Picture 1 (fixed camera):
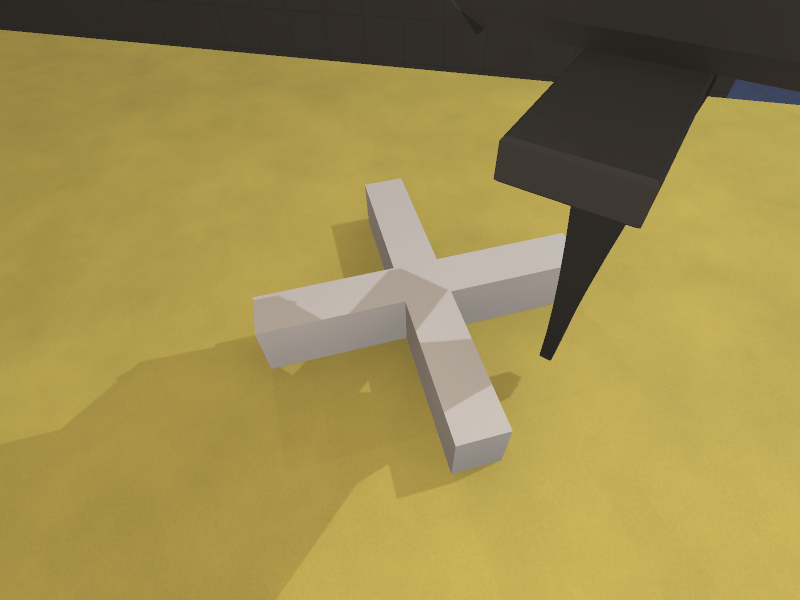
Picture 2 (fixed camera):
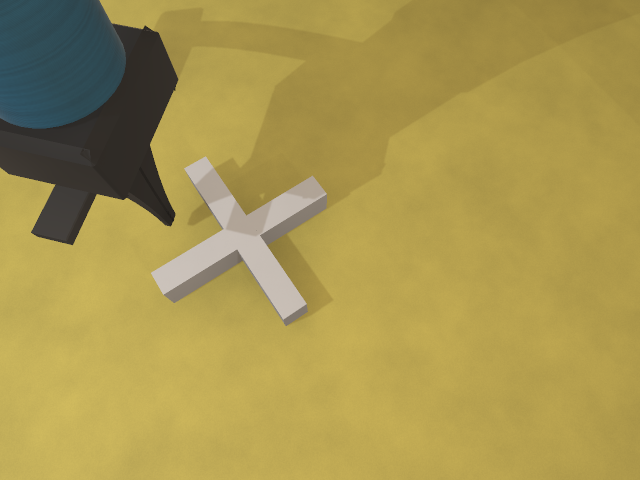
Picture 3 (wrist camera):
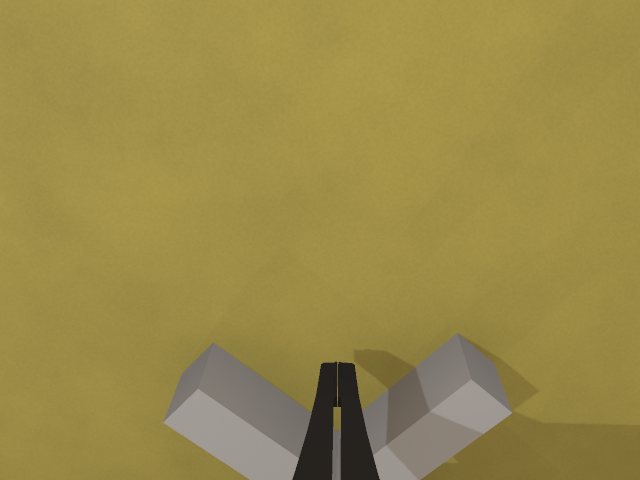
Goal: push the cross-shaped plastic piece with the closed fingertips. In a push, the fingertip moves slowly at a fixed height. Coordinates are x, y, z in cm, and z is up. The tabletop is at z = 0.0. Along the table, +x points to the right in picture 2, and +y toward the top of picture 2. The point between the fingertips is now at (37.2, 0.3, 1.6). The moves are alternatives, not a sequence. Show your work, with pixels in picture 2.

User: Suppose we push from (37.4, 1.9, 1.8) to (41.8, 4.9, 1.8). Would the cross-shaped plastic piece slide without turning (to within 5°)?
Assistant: Center of mass: (244, 238)
Path: (175, 198) to (241, 160)
Looking along the push, its line passes 5.0 cm left of the center of mass.
Pushing on the left turns it clockwise.
Answer: No.

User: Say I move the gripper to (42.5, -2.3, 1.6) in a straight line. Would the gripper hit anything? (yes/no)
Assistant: Path of the gripper's tip: (171, 220) to (245, 256)
Height above the table: 1.6 cm to 1.6 cm
After 2.8 cm, a finger hits the cross-shaped plastic piece at (203, 241).
Answer: yes

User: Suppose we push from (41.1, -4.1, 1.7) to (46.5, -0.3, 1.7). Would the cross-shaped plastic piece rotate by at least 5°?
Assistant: Center of mass: (244, 238)
Path: (221, 281) to (305, 228)
Looking along the push, its line passes 2.0 cm right of the center of mass.
Pushing on the right turns it counterclockwise.
Answer: Yes

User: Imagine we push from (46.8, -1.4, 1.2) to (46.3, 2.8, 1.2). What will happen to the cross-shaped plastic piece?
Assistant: Center of mass: (244, 238)
Path: (309, 245) to (303, 191)
Looking along the push, its line passes 4.4 cm right of the center of mass.
Pushing on the right turns it counterclockwise.
Answer: It slides, and turns counterclockwise by about 15° (seen from above).

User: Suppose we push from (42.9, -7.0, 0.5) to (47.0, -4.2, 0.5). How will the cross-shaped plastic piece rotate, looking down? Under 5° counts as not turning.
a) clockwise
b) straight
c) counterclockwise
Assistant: Center of mass: (244, 238)
Path: (249, 329) to (311, 288)
Looking along the push, its line passes 5.4 cm right of the center of mass.
Pushing on the right turns it counterclockwise.
Answer: c

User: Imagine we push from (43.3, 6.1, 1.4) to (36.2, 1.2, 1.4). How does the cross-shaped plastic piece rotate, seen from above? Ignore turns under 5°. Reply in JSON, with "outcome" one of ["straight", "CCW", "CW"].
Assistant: Center of mass: (244, 238)
Path: (263, 149) to (158, 209)
Looking along the push, its line passes 5.2 cm right of the center of mass.
Pushing on the right turns it counterclockwise.
Answer: {"outcome": "CCW"}

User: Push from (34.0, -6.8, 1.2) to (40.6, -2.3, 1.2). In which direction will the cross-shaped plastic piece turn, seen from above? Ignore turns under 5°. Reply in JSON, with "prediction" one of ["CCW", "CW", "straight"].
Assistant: Center of mass: (244, 238)
Path: (109, 325) to (218, 257)
Looking along the push, its line passes 0.2 cm right of the center of mass.
That leaves almost no lever to turn it.
Answer: {"prediction": "straight"}

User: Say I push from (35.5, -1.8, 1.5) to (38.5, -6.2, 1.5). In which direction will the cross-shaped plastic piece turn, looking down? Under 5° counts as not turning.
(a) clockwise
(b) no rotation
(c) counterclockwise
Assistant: Center of mass: (244, 238)
Path: (141, 249) to (179, 314)
Looking along the push, its line passes 6.1 cm right of the center of mass.
Pushing on the right turns it counterclockwise.
Answer: c
